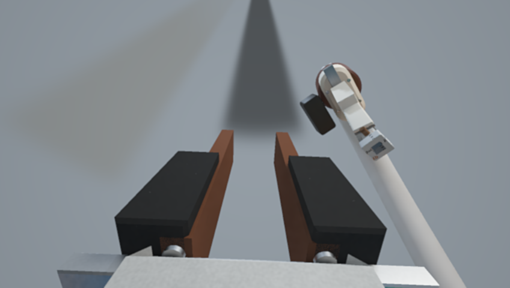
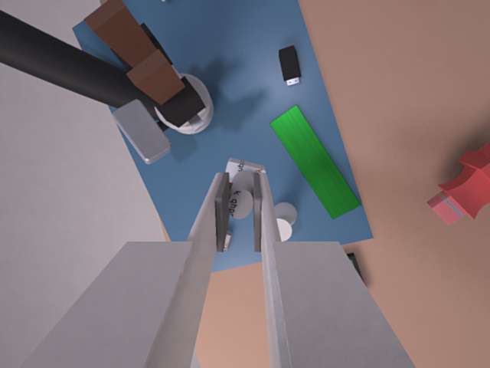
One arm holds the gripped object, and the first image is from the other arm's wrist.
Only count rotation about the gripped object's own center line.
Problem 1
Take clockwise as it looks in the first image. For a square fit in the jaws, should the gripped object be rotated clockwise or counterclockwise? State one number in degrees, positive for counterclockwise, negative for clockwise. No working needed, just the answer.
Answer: -14

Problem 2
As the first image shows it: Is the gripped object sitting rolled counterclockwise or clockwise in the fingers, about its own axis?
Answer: counterclockwise
